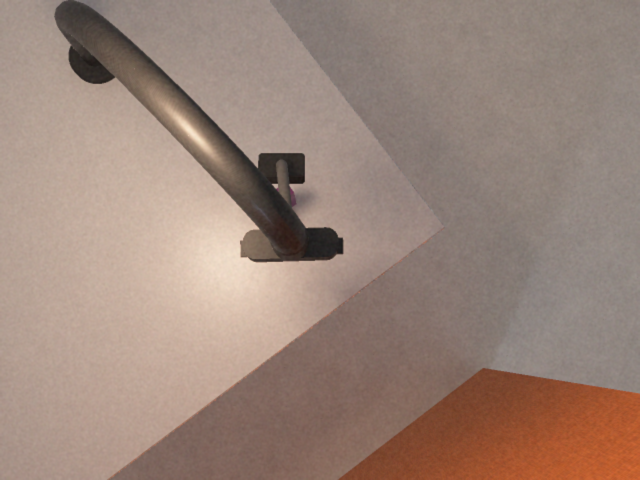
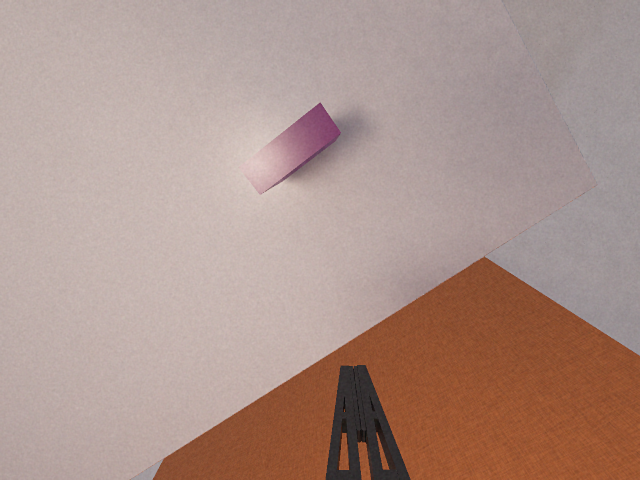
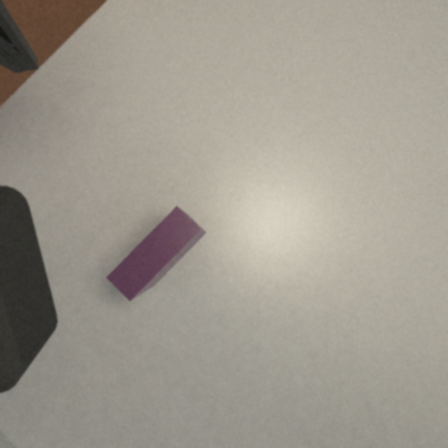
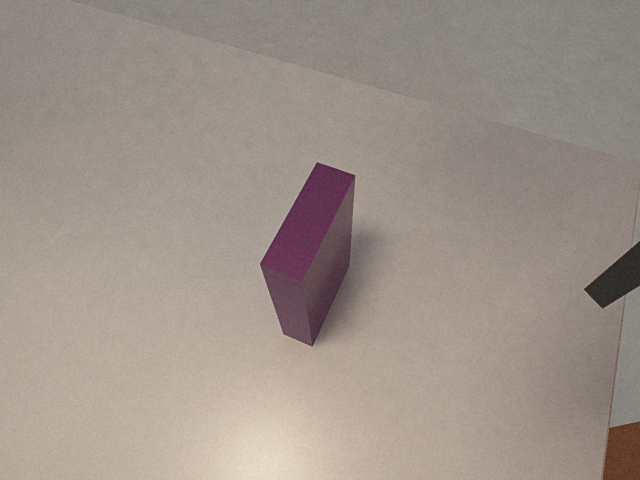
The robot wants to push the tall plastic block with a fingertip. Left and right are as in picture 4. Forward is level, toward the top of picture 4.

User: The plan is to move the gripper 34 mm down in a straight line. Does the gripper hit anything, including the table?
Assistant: No
